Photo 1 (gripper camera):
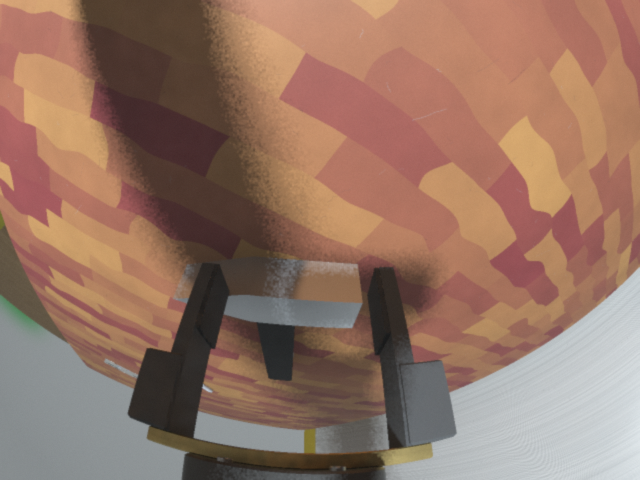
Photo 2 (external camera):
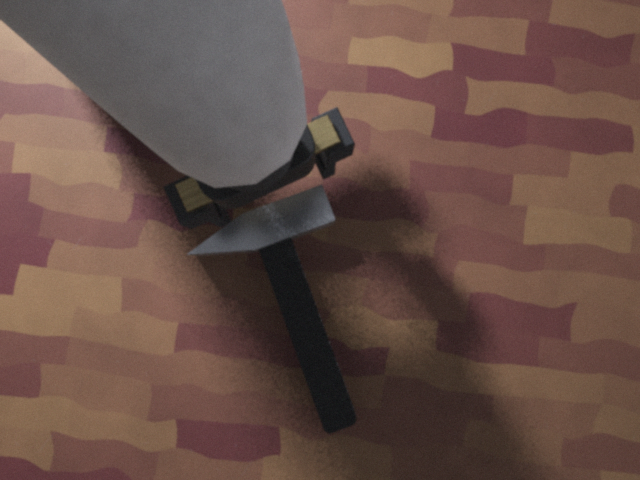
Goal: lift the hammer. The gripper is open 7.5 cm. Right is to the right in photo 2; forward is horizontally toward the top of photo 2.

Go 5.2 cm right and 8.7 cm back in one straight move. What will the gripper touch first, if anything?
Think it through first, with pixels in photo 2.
Path of the gripper's tip: (271, 187) to (340, 304)
Height above the table: 2.5 cm to 2.5 cm
After 0.1 cm, a finger hits the hammer at (231, 222).
Answer: The hammer
